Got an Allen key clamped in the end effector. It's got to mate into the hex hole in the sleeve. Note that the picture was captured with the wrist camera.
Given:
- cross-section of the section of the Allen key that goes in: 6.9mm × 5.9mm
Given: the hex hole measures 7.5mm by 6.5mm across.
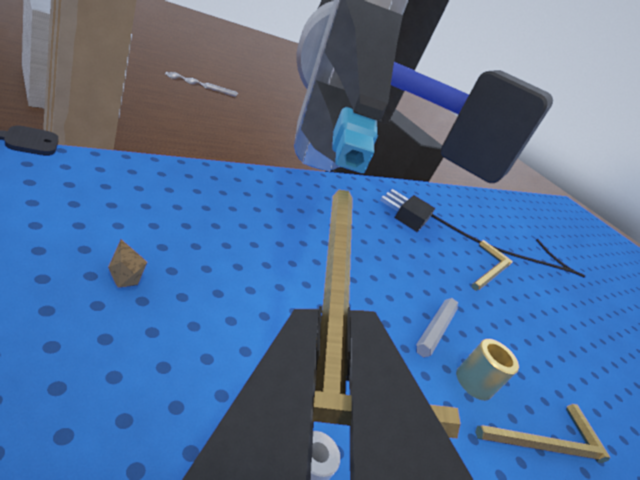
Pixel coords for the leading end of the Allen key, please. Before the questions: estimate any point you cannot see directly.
(342,196)
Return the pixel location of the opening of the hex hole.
(354,158)
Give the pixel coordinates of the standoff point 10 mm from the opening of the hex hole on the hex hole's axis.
(354,175)
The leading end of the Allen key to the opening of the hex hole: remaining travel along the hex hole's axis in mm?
9.0 mm
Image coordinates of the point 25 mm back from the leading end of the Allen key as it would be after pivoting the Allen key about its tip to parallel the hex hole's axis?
(340,247)
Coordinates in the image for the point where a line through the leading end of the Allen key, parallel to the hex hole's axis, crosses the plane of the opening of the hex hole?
(343,181)
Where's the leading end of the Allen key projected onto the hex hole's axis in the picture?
(354,173)
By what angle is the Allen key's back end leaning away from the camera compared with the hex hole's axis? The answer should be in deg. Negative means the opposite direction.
-2
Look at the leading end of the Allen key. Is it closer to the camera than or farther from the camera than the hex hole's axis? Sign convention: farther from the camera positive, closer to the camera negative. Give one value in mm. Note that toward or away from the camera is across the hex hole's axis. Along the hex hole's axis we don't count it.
9.5
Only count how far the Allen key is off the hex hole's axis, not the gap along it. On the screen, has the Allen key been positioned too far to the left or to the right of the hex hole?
It has been positioned too far to the left.
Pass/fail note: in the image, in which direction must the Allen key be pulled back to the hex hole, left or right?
Right
